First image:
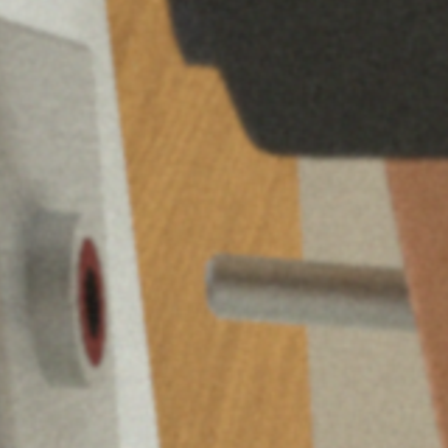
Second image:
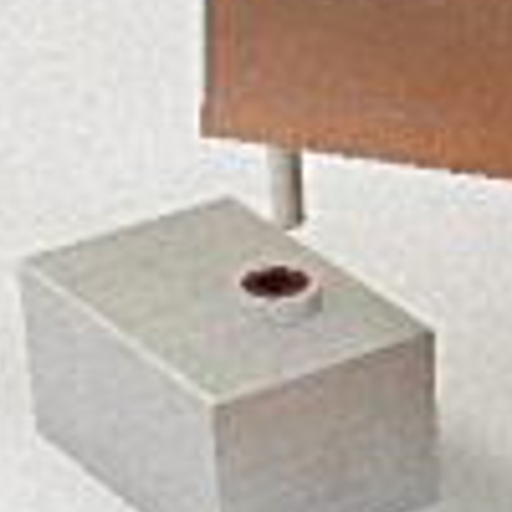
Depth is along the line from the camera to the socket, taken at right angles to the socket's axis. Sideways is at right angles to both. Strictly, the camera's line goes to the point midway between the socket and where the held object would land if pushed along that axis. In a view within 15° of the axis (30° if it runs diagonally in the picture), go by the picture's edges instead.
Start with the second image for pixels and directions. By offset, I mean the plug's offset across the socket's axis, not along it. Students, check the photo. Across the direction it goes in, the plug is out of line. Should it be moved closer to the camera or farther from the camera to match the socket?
Farther

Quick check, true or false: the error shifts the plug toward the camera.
True

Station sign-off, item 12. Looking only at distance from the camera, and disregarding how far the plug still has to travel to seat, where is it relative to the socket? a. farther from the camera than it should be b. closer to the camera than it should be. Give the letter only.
b

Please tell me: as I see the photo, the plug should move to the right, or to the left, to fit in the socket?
To the left
